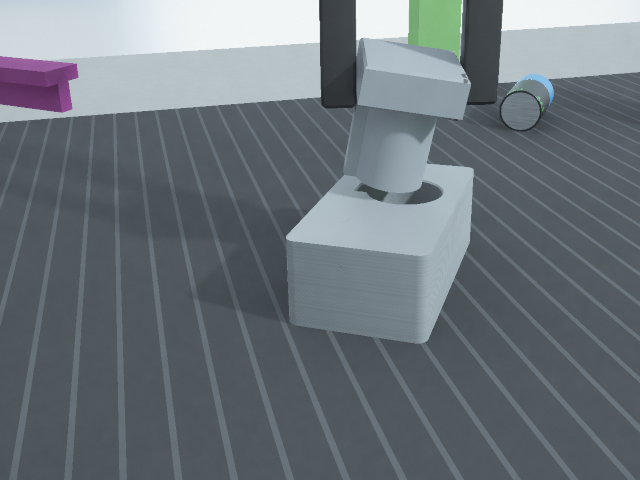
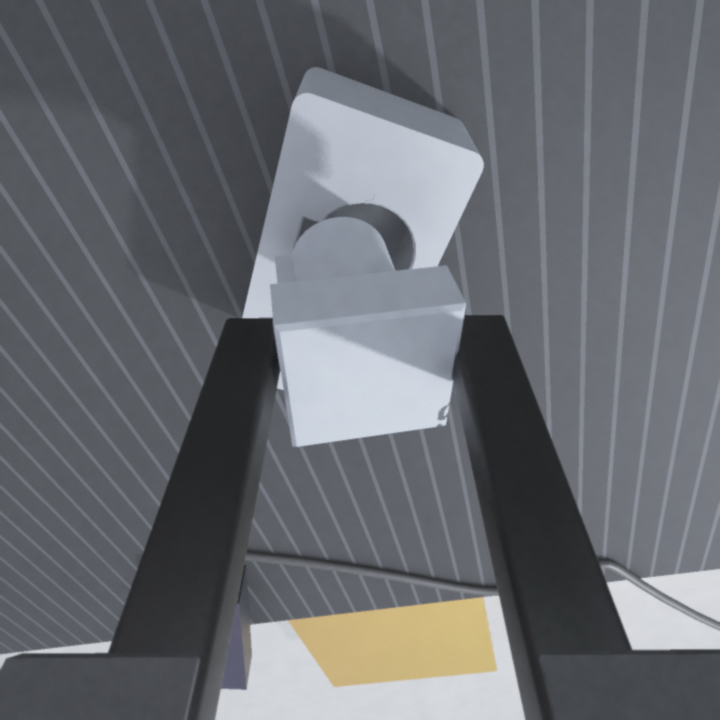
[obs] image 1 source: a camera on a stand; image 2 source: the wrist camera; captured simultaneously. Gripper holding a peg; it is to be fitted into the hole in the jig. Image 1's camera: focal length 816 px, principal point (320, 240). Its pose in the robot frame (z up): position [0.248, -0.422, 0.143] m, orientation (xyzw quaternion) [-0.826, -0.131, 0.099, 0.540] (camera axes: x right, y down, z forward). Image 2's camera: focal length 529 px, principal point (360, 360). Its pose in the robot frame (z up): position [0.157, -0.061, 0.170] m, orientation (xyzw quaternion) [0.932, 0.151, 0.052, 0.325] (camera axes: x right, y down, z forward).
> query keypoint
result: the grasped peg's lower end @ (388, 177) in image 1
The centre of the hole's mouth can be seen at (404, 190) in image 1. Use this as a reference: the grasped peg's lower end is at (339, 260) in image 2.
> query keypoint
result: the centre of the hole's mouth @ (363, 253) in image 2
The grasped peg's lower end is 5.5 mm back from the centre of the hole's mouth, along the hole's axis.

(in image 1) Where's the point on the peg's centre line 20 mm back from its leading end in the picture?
(398, 129)
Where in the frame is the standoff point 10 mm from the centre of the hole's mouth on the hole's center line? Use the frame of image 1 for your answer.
(405, 166)
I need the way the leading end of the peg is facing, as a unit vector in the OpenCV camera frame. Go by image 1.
[-0.15, 0.86, 0.48]
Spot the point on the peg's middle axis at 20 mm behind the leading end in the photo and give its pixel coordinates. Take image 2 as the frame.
(351, 304)
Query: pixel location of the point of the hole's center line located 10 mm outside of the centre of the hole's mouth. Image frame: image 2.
(363, 270)
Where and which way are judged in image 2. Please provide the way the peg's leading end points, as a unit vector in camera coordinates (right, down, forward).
[-0.17, -0.68, 0.71]
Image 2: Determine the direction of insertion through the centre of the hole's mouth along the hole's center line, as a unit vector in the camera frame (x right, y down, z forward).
[0.00, -0.62, 0.78]
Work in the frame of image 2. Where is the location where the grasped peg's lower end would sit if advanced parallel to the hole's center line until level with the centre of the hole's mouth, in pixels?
(340, 251)
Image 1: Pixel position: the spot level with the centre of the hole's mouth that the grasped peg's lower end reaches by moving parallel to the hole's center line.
(387, 190)
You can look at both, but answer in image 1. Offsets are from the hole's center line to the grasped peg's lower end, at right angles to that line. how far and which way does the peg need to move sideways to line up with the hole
6.6 mm right
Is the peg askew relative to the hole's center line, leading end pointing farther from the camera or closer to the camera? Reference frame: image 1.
Farther
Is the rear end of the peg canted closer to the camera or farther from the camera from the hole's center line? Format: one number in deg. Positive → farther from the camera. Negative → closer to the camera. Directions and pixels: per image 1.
-5
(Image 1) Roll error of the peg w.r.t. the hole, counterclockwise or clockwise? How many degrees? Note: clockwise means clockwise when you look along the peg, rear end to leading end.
19 deg counterclockwise
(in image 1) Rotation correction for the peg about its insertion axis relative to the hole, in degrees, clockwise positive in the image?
+19
